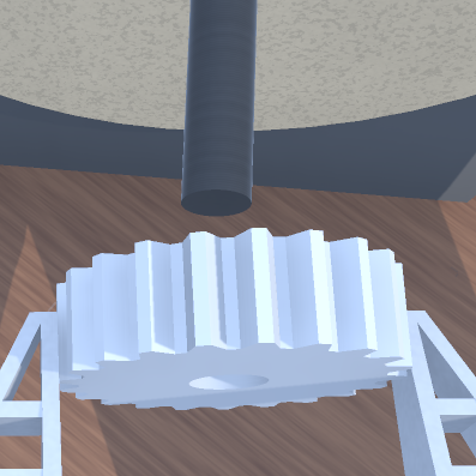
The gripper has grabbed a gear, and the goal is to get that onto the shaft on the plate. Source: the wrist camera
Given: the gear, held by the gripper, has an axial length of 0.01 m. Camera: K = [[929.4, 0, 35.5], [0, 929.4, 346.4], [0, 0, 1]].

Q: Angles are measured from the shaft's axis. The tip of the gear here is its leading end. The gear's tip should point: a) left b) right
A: b
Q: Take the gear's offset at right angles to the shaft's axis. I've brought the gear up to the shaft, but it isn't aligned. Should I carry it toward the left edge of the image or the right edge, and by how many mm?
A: The left edge, 1.1 mm
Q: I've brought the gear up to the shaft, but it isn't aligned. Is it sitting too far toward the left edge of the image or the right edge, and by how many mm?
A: The right edge, 1.1 mm
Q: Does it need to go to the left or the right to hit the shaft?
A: left
